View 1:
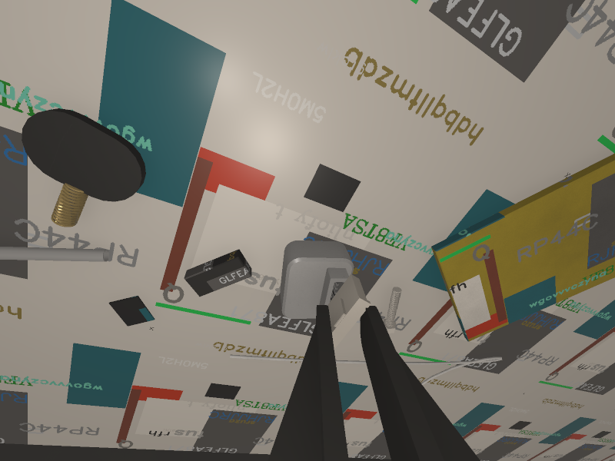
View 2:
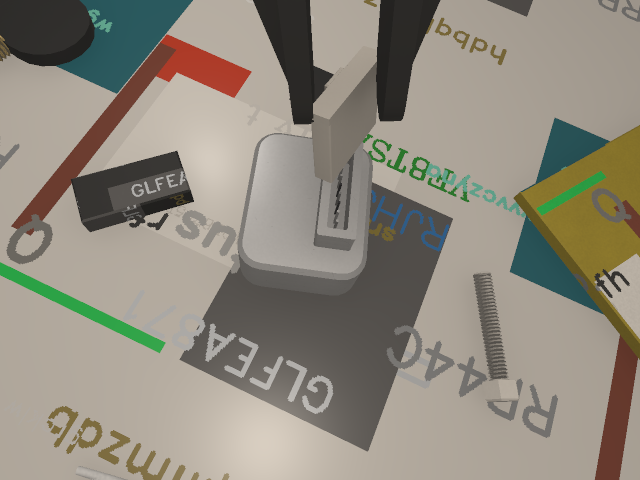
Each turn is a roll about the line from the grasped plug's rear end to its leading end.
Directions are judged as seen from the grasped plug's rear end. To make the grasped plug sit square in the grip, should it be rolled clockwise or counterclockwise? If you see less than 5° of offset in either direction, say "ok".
counterclockwise
